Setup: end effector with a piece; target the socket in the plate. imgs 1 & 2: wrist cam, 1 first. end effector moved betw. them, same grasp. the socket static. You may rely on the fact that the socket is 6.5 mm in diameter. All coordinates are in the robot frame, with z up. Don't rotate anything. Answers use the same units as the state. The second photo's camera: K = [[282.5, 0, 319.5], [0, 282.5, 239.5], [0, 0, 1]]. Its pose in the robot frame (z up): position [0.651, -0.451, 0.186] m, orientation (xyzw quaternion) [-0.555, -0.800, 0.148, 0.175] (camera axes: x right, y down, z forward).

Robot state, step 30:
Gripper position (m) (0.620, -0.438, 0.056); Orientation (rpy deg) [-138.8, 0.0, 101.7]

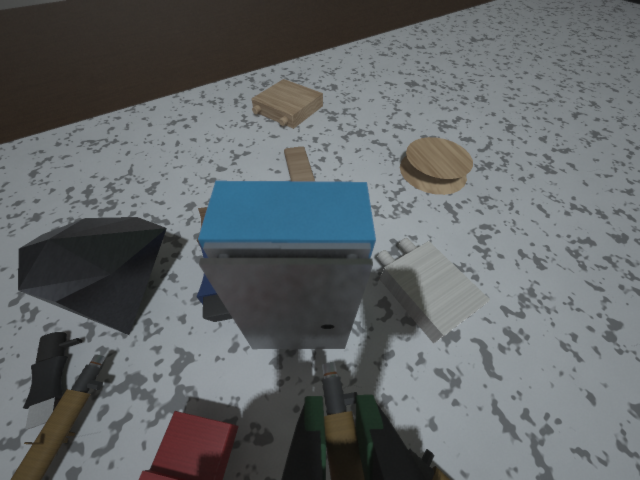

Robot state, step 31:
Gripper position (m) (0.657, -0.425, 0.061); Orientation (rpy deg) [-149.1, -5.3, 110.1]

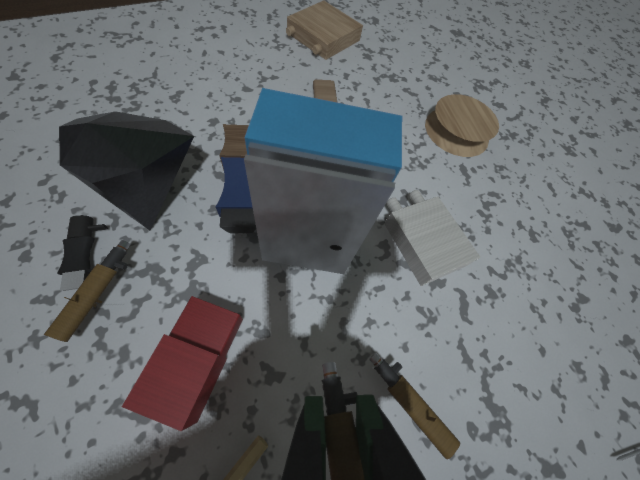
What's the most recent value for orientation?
[-149.1, -5.3, 110.1]
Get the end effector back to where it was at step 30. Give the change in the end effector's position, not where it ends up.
(-0.037, -0.013, -0.005)
